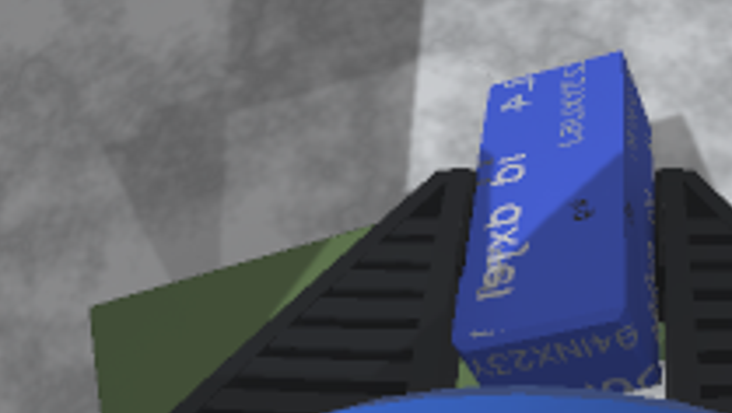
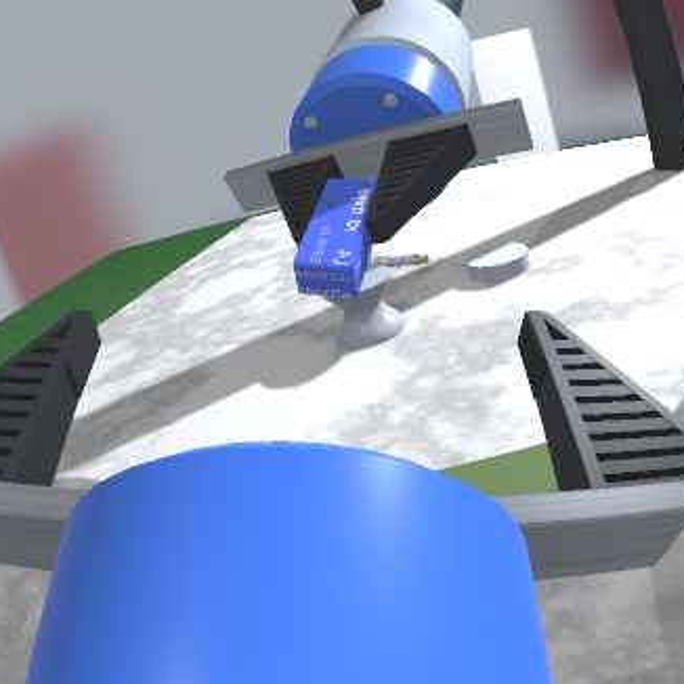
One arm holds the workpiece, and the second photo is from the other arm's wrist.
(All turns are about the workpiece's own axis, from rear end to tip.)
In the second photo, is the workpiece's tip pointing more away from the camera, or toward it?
Toward
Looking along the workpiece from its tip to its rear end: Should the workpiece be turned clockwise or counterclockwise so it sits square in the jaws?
Counterclockwise
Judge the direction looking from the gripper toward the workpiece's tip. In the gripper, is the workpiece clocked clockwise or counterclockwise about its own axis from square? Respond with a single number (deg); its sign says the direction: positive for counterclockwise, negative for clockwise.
18
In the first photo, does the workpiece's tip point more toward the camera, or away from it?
Away
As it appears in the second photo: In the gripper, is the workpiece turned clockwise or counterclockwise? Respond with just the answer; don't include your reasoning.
Clockwise
